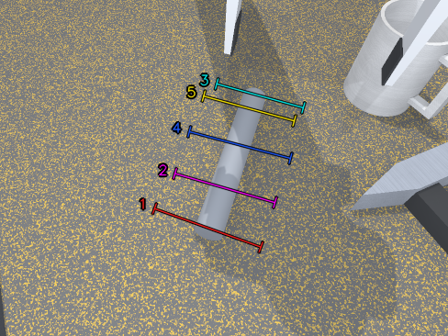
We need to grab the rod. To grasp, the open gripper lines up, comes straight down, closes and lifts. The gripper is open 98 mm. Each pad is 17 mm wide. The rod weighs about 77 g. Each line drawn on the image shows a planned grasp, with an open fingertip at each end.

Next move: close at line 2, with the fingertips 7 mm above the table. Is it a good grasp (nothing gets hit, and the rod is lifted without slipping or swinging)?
Yes.
